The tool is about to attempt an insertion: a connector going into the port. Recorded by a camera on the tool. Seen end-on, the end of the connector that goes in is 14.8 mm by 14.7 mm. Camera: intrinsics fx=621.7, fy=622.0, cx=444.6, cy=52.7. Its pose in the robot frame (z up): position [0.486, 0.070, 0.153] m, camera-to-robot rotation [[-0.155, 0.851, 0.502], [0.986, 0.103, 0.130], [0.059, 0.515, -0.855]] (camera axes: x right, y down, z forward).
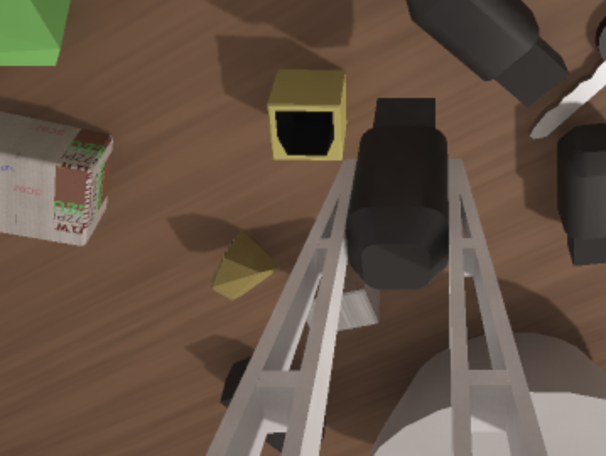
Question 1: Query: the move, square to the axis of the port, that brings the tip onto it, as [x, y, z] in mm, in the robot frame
[12.1, -26.2, 0.0]
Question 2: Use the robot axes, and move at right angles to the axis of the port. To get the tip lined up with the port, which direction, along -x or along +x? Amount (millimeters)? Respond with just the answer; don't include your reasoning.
12 mm +x
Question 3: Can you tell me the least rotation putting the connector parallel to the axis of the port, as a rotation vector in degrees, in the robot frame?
[-3, 1, 0]
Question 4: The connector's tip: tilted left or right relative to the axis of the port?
right
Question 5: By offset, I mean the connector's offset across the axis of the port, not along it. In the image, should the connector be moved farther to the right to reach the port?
No
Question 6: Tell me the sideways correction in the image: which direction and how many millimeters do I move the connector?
Left, 26 mm
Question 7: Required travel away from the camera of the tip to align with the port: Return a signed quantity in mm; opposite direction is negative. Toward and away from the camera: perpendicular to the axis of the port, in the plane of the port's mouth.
12
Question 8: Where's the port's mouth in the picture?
(305, 133)
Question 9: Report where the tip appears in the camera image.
(407, 121)
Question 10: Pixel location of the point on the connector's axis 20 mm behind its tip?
(403, 172)
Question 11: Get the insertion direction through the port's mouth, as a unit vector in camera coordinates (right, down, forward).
[-0.06, -0.52, 0.85]
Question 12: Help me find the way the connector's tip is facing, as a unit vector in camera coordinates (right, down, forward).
[-0.01, -0.50, 0.87]
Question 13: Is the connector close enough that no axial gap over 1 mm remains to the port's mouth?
no
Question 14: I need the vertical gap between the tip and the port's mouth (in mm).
6
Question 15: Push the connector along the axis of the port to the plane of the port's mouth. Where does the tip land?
(407, 106)
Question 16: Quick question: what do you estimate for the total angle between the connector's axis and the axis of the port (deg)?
3
